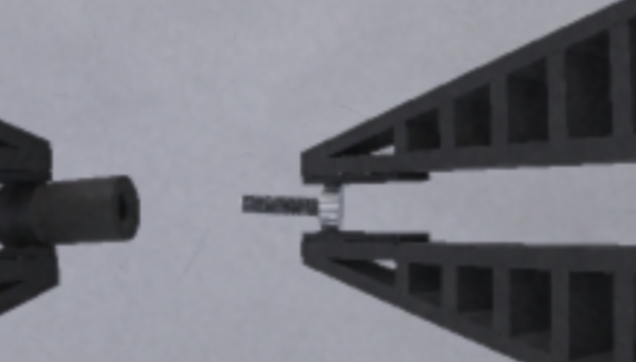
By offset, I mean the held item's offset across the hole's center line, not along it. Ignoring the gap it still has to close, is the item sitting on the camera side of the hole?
No
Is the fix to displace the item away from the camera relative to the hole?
No
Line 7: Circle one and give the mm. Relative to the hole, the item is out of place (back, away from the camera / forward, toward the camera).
Back, away from the camera, 47.4 mm
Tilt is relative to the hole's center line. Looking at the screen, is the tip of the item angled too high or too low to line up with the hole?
Too high
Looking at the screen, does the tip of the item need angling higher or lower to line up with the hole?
Lower
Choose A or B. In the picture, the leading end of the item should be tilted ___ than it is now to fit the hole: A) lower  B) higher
A
